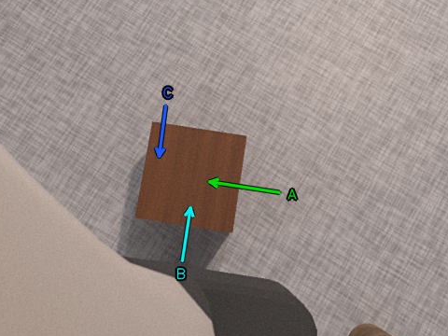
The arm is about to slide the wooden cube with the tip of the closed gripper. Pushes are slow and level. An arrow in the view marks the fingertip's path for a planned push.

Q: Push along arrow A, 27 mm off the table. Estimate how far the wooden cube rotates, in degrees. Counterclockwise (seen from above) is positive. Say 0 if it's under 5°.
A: 0
